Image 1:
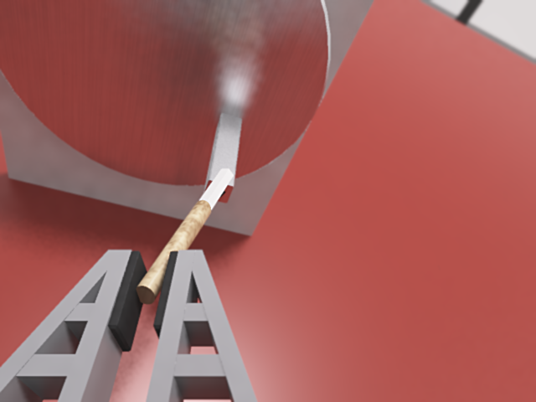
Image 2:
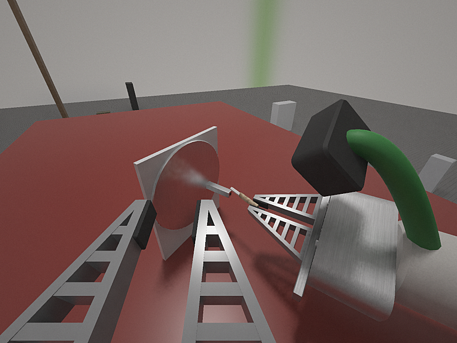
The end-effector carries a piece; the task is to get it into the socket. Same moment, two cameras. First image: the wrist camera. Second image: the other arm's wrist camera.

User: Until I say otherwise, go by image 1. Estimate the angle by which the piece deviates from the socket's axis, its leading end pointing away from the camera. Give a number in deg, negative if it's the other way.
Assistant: 2

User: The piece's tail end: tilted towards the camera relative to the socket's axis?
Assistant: yes

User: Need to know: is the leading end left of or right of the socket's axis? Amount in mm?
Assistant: right, 1.5 mm

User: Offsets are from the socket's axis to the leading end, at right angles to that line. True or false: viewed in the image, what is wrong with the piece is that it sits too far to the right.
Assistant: True

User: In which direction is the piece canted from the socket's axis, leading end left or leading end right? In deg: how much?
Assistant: right, 17°

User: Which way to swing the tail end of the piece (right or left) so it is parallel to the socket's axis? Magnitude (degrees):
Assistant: right, 17°

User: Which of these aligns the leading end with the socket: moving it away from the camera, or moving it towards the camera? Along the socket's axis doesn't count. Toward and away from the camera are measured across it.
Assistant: away

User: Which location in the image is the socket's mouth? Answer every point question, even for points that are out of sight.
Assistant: [218, 192]

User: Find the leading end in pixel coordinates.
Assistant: [226, 173]

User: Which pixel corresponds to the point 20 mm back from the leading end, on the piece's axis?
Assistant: [191, 226]

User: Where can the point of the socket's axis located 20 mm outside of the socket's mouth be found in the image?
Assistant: [208, 253]

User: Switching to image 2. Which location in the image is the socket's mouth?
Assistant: [230, 194]

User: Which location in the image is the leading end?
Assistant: [231, 188]

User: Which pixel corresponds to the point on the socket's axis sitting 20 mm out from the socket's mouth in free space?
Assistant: [246, 200]

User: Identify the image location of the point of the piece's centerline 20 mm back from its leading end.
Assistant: [244, 197]

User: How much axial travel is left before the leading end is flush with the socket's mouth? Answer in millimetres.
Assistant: 0.9 mm

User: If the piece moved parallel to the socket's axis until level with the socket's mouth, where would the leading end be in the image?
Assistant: [230, 188]

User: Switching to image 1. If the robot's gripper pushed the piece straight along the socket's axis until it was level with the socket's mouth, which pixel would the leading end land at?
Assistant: [227, 170]
